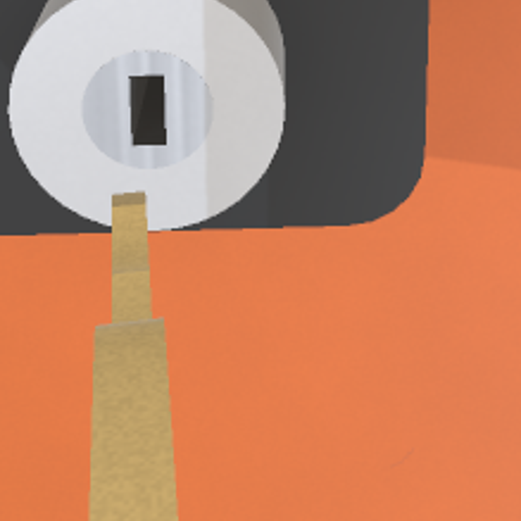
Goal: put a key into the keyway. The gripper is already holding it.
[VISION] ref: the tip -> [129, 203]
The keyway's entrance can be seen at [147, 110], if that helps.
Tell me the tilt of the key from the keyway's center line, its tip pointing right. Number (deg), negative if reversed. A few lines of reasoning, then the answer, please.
Tip at [129, 203]
30 mm back along its center line: [135, 454]
If it were straight, that would be at [67, 478]
The difference has a component of 61.7 px right
At about 16.3 px/mm, that's 61.7 / 16.3 = 3.8 mm
Its tail end leans asin(3.8 / 30) = 7° that way, so its tip points left
So: -7
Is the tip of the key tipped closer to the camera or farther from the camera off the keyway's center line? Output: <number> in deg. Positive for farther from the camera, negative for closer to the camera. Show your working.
Tip at [129, 203]
30 mm back along its center line: [135, 454]
If it were straight, that would be at [67, 478]
The difference has a component of 29.5 px closer to the camera
At about 13.58 px/mm, that's 29.5 / 13.58 = 2.2 mm
Its tail end leans asin(2.2 / 30) = 4° that way, so its tip points farther from the camera
So: 4
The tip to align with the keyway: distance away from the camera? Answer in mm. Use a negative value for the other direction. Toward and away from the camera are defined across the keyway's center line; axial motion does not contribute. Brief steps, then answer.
Tip at [129, 203], keyway at [147, 110]
Gap along the axis ≈ 14.7 mm
Pushed straight in, it lands at [148, 120]
Its miss has a component of 10.2 px farther from the camera
Scale that way ≈ 9.11 px/mm
Offset = 10.2 / 9.11 = 1.1 mm
So: -1.1
